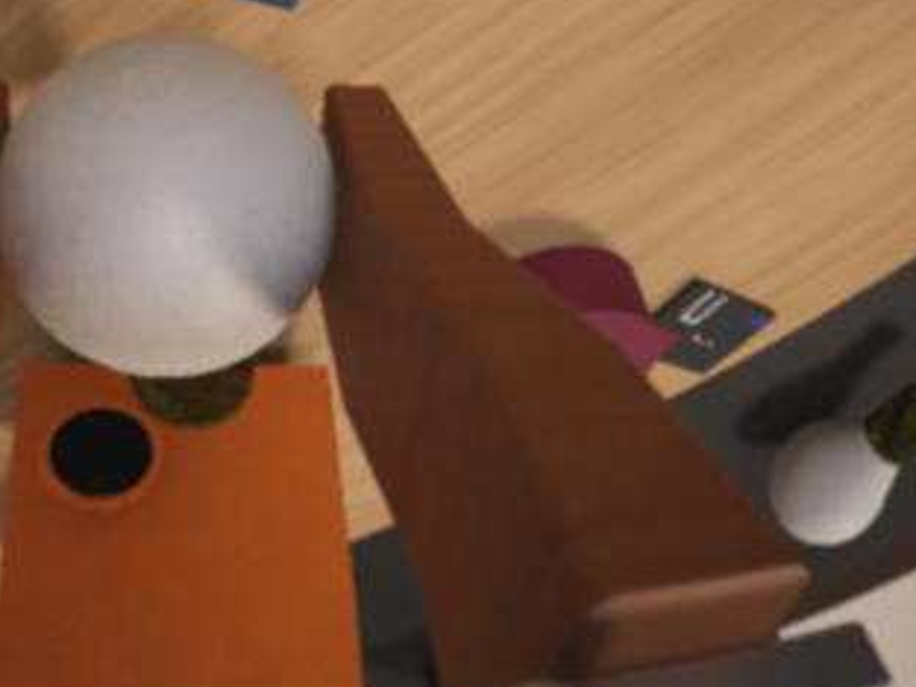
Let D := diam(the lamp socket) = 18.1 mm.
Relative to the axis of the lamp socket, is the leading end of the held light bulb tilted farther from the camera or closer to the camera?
Farther
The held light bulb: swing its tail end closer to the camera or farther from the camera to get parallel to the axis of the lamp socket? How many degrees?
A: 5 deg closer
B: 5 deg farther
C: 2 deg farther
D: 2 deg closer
B
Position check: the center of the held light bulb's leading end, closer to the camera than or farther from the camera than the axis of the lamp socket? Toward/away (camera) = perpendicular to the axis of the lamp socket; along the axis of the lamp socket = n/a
Closer
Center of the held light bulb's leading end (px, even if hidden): (193, 377)
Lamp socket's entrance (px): (100, 451)
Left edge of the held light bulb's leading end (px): (136, 382)
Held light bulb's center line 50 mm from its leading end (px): (152, 125)
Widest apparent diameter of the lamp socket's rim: 105 px
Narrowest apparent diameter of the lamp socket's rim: 90 px
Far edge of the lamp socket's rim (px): (100, 407)
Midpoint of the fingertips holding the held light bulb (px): (165, 173)
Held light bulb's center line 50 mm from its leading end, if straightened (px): (207, 91)
